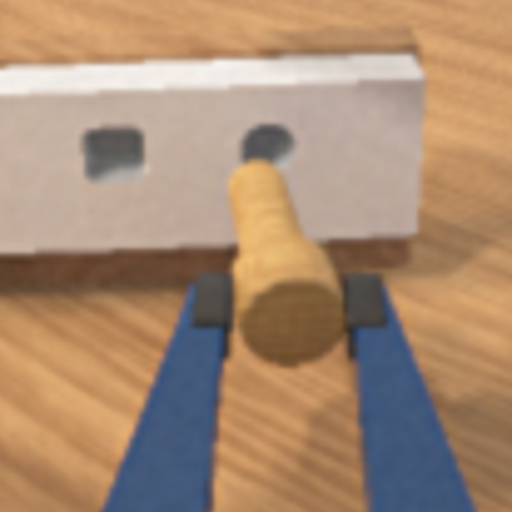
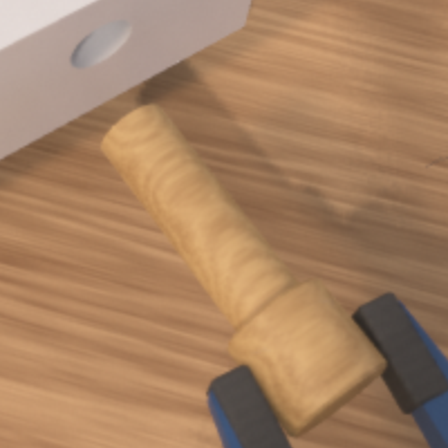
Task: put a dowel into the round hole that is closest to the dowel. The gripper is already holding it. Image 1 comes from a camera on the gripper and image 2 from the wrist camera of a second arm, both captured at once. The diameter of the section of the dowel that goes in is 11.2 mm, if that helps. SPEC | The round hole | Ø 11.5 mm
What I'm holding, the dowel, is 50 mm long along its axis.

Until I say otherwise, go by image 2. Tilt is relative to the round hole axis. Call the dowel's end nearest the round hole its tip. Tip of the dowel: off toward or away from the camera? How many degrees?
Away, 2.3°
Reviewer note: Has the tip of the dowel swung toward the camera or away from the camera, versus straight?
The tip has swung 2.3° away from the camera.
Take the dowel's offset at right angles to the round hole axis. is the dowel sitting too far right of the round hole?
no
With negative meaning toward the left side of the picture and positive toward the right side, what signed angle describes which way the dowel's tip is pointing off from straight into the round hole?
-2.6°
